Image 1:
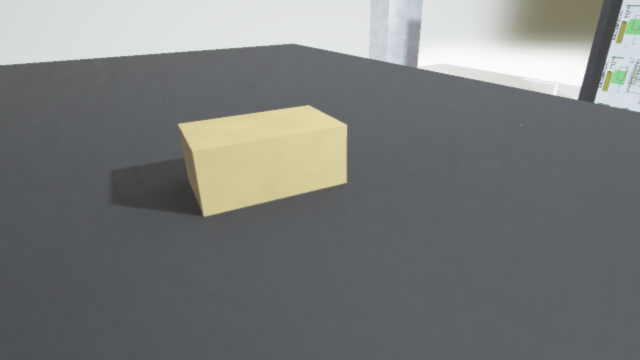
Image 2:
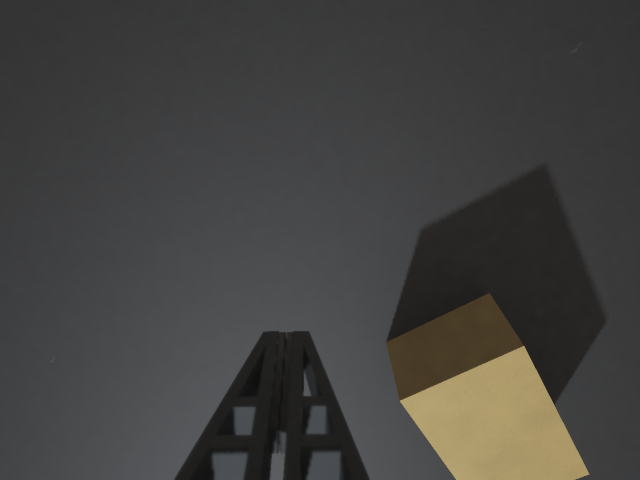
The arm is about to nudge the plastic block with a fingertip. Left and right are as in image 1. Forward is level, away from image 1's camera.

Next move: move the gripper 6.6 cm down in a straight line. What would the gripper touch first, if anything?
Nothing
